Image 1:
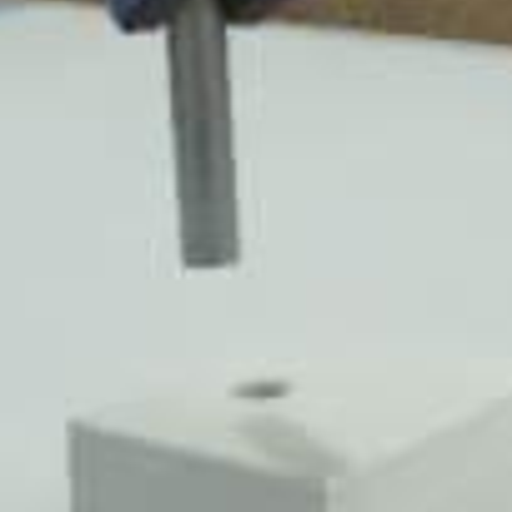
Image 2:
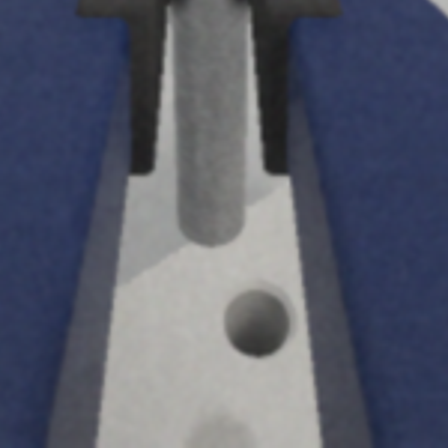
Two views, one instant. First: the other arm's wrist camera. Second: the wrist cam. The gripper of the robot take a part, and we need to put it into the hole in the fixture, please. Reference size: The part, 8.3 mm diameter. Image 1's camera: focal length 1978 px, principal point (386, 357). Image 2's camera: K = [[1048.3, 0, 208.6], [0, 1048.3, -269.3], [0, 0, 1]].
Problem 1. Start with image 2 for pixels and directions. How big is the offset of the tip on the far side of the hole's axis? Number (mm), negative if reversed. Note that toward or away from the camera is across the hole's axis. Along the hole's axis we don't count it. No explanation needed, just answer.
2.4

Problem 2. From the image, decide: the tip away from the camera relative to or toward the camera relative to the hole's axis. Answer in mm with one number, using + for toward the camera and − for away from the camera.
-2.4

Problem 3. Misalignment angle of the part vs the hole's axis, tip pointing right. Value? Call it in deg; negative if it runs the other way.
1

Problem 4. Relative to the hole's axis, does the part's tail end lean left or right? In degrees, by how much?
Left, 1°

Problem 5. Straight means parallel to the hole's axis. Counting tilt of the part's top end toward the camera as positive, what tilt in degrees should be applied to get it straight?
6°

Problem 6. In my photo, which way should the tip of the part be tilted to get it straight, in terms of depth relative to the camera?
Away from the camera

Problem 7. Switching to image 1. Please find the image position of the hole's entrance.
(259, 387)

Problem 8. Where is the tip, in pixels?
(211, 263)

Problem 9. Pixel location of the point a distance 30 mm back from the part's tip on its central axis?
(196, 46)

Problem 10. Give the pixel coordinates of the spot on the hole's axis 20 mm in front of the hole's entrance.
(257, 251)

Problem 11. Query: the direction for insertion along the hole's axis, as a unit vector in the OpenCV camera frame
[-0.01, 0.95, 0.31]

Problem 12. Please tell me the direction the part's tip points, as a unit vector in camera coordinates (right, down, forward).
[0.05, 0.98, 0.21]

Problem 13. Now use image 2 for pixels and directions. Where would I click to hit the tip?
(211, 216)

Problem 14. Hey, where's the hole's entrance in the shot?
(256, 319)

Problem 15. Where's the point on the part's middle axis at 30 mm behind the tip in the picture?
(209, 26)

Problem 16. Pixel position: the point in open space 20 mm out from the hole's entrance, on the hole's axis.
(261, 229)

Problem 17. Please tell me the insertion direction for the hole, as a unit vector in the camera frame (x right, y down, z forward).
[0.00, 0.83, 0.55]

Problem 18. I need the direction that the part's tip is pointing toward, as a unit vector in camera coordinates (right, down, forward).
[0.01, 0.89, 0.45]

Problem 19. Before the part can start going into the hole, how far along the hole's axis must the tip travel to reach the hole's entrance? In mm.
18.3 mm

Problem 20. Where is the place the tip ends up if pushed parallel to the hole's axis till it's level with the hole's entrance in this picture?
(211, 297)

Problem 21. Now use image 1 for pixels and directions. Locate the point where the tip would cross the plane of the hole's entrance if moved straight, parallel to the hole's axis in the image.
(214, 386)

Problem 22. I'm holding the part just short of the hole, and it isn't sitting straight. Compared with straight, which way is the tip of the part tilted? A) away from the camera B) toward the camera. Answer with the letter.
B
